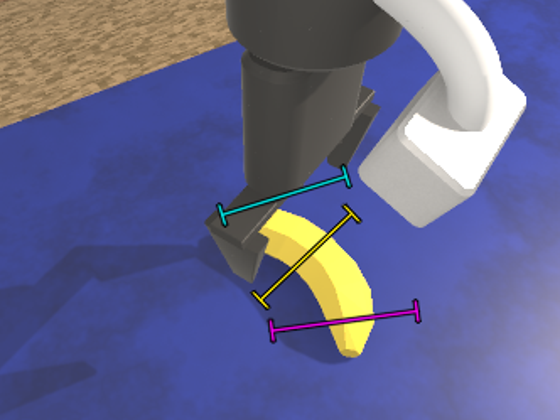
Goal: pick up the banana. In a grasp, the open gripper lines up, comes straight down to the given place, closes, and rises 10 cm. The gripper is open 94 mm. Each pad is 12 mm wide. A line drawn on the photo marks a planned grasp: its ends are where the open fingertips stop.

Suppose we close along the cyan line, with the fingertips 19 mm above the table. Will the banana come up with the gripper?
No.
